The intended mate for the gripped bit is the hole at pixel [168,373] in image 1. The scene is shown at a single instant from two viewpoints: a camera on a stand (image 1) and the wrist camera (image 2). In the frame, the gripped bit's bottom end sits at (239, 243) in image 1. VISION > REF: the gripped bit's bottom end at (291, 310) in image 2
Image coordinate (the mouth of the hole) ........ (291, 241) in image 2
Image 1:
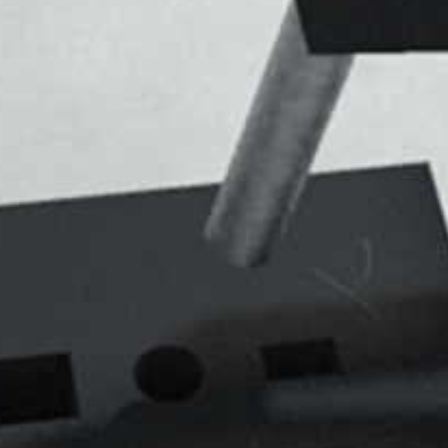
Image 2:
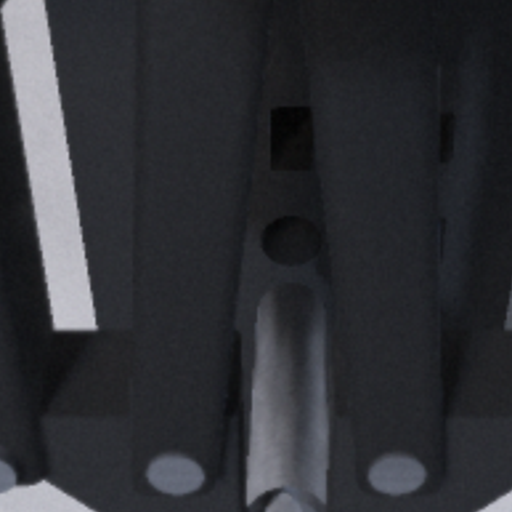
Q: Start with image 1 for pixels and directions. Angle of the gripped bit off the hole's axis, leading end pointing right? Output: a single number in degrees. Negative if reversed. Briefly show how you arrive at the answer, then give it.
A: Leading end at (239, 243)
20 mm back along its center line: (286, 121)
If it were straight, that would be at (249, 124)
The difference has a component of 37.9 px right
At about 9.2 px/mm, that's 37.9 / 9.2 = 4.1 mm
Its tail end leans asin(4.1 / 20) = 12° that way, so its leading end points left
Final answer: -12
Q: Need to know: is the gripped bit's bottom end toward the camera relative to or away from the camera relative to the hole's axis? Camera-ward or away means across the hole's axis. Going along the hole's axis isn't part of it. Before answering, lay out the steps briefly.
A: Image 1: leading end at (239, 243), hole at (168, 373)
Image 2: leading end at (291, 310), hole at (291, 241)
Let g be the gap along the axis, d the offset away from image 1's camera, and s the offset to the right in image 1
s ≈ 7.5 mm
In image 1 it looks 15.4 mm out along the axis: 0.6 g + 0.8 d - 0.02 s = 15.4
In image 2 it looks 8.5 mm out along the axis: 0.62 g - 0.17 d - 0.77 s = 8.5
Solving: g = 23.5 mm, d = 1.8 mm
Final answer: away
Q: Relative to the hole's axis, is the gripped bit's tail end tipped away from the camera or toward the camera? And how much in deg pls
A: away, 3°
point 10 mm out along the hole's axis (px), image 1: (170, 323)
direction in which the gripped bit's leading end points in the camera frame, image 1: [-0.24, 0.57, 0.79]
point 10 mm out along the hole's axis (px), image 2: (291, 287)
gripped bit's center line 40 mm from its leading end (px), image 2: (287, 503)
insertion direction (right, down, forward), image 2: [0.00, -0.80, 0.61]
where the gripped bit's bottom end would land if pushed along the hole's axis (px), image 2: (290, 196)
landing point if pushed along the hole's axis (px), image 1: (229, 366)
